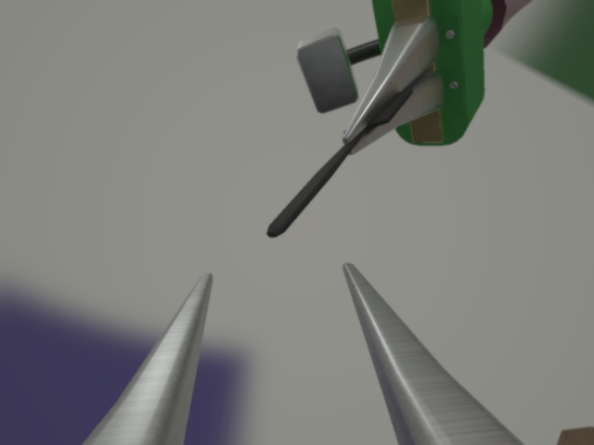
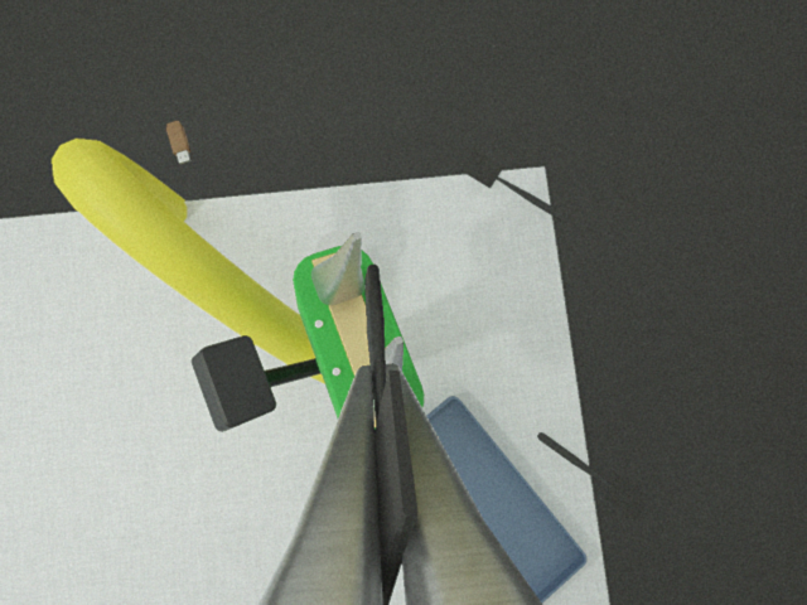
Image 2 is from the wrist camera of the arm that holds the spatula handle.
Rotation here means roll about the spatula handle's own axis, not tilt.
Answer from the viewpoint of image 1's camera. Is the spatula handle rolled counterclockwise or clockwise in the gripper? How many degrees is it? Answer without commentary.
14° counterclockwise
